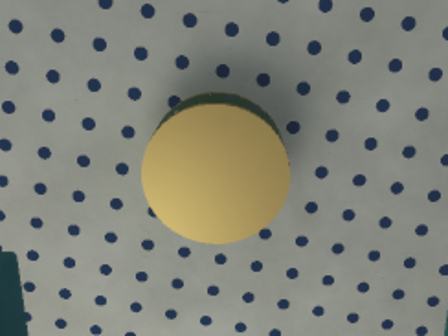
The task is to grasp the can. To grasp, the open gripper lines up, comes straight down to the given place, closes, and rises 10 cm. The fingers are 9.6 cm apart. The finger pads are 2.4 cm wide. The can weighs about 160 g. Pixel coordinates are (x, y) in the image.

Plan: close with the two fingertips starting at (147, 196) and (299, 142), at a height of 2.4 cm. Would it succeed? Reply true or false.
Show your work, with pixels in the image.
Way in: clear.
The fingers overlap it by 1.1 cm from their tips.
Width at the pads: 8.4 cm
Once gripped, the pads press on it head-on.
Weight: about 160 g
Center of mass: (216, 166), 0.1 cm horizontally from the middle of where it's gripped
The pads can hold that.
Answer: true
